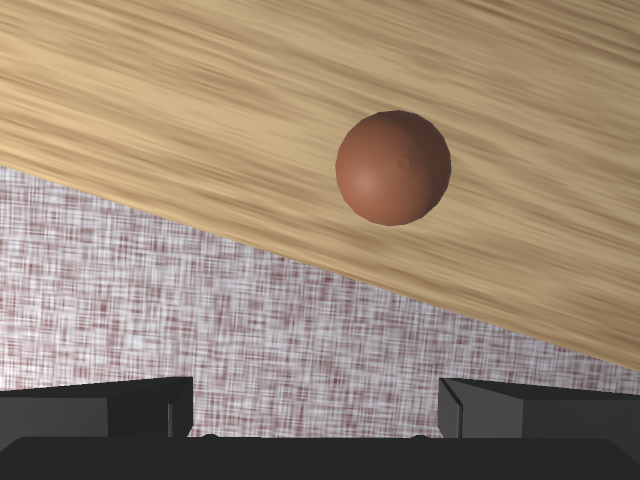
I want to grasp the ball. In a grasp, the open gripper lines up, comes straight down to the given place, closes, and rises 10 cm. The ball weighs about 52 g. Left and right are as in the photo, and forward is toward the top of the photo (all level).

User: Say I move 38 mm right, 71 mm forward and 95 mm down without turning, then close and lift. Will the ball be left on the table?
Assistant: No.

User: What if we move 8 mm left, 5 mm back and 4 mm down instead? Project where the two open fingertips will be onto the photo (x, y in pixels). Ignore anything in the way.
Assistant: [169, 410] and [404, 411]

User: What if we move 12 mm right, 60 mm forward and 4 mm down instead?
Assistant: [236, 185] and [480, 187]

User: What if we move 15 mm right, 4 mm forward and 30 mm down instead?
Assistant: [261, 350] and [457, 351]

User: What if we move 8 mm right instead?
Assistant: [223, 400] and [466, 401]

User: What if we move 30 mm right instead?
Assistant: [299, 399] and [543, 400]

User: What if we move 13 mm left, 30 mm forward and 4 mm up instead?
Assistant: [136, 300] and [394, 301]

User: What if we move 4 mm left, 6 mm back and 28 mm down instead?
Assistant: [204, 380] and [402, 381]
